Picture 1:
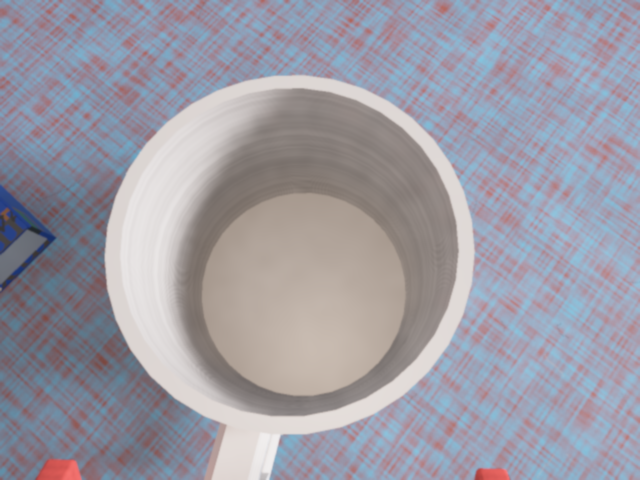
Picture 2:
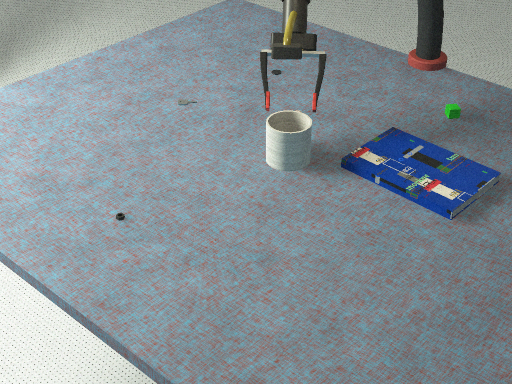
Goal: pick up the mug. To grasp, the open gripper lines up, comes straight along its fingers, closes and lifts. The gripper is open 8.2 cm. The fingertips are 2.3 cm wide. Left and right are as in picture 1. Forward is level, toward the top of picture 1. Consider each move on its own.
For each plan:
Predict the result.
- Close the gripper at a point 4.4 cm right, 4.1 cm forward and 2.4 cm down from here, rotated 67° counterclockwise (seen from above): It slips out as the fingers close.
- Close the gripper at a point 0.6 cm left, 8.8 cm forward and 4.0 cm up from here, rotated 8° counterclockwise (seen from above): The fingers miss it, and close on air.
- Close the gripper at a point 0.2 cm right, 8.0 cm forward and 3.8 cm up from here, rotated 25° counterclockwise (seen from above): The fingers miss it, and close on air.
